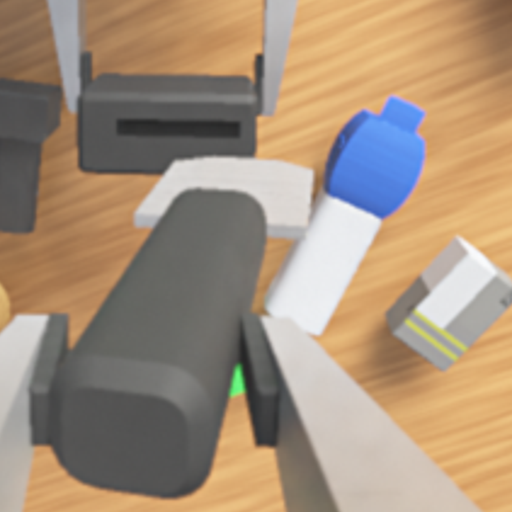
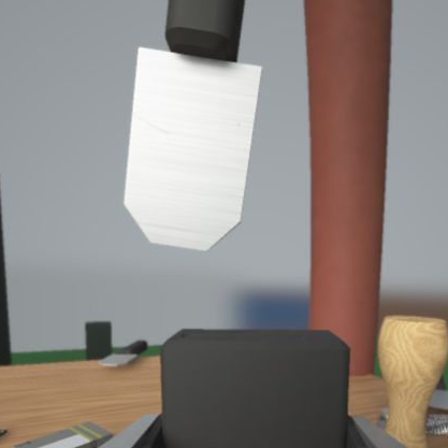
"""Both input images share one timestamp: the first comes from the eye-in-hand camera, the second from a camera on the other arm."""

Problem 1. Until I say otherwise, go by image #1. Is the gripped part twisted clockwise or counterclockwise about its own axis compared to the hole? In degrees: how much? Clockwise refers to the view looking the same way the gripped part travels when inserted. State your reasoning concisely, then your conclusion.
Across its tip, its midline runs from (215, 159) to (279, 163)
Matched to the hole, that would run from (215, 159) to (279, 163)
So it's rolled about 0°
So: 0°

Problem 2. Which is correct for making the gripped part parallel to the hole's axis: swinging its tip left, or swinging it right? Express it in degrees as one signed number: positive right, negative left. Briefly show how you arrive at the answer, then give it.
Tip at (246, 161)
50 mm back along its center line: (210, 243)
If it were straight, that would be at (258, 248)
The difference has a component of 47.9 px left
At about 6.71 px/mm, that's 47.9 / 6.71 = 7.1 mm
Its rear end leans asin(7.1 / 50) = 8° that way, so its tip points right
So: -8

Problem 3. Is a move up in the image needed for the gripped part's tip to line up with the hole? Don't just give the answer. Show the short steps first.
Tip at (246, 161), hole at (178, 128)
Gap along the axis ≈ 21.4 mm
Pushed straight in, it lands at (243, 137)
Its miss has a component of 7.9 px down in the image
Scale that way ≈ 4.1 px/mm
Offset = 7.9 / 4.1 = 1.9 mm
So: yes

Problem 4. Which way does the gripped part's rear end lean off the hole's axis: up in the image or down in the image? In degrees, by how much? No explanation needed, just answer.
0°
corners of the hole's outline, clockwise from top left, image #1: (116, 118), (241, 121), (240, 138), (116, 136)
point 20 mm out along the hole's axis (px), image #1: (173, 149)
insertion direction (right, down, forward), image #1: [0.09, -0.21, 0.97]
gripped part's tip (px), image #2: (179, 247)
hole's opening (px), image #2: (242, 335)
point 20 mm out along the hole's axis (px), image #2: (243, 252)
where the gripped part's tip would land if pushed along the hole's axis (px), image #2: (181, 333)

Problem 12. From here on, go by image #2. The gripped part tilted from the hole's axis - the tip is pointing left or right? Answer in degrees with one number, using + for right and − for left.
-8

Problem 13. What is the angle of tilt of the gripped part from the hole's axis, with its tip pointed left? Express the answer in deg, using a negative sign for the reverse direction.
+8
